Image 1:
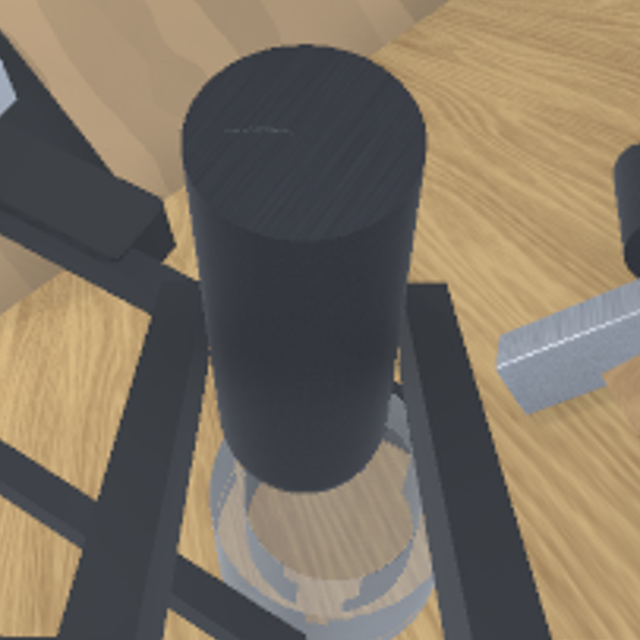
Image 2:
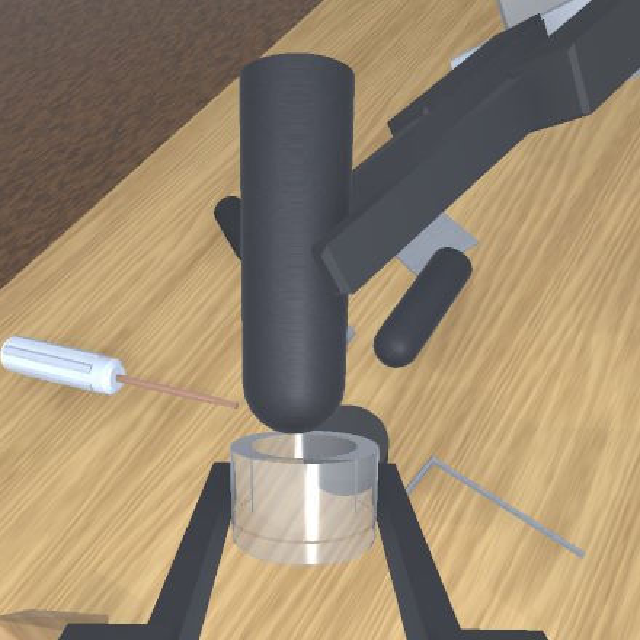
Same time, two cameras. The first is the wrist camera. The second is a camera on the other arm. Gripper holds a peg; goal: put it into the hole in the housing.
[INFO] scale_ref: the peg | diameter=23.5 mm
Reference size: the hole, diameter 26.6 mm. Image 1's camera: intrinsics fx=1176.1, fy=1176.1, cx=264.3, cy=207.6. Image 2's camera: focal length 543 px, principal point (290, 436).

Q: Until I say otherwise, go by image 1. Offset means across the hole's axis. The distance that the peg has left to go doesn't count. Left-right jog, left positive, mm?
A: -4.9 mm
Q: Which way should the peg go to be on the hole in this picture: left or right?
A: right
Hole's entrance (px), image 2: (304, 444)
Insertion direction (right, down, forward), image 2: [0.00, 0.98, 0.21]
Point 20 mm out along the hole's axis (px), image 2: (304, 363)
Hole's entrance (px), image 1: (333, 490)
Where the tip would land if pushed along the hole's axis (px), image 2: (293, 451)
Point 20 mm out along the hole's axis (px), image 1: (338, 436)
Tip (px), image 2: (293, 432)
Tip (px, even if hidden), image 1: (303, 439)
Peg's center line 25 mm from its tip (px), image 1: (303, 363)
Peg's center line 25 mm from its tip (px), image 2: (294, 322)
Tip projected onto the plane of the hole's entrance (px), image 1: (302, 452)
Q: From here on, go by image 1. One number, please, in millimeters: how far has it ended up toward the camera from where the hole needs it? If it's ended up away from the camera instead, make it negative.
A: -5.6 mm
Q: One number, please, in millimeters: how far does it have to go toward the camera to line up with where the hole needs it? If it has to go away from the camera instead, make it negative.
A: +5.6 mm
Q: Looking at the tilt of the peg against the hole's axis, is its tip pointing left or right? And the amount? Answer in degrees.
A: 1 deg right
